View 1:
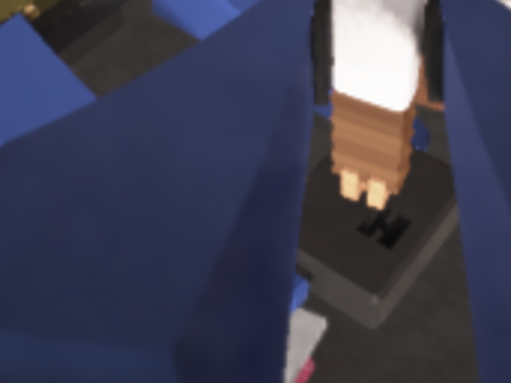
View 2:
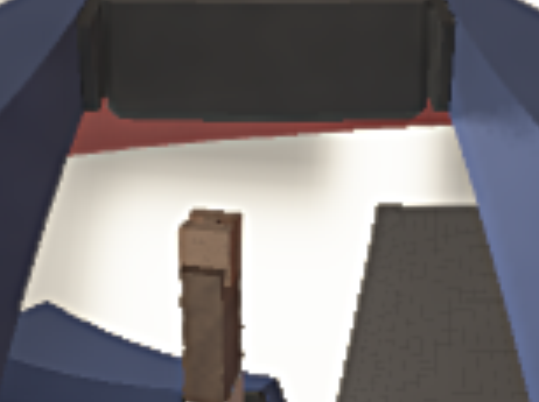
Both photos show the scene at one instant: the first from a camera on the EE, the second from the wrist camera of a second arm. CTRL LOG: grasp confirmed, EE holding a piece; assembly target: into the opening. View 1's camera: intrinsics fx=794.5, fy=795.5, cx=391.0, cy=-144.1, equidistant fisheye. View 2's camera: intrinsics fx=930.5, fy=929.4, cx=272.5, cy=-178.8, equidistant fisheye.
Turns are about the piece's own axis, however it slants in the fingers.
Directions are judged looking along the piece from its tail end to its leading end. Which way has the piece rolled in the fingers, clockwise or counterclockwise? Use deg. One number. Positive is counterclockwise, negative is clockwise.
-22

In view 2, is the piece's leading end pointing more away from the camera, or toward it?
Toward

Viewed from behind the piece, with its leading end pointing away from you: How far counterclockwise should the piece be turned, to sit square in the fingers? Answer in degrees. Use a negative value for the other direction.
22

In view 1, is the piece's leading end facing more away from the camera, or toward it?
Away
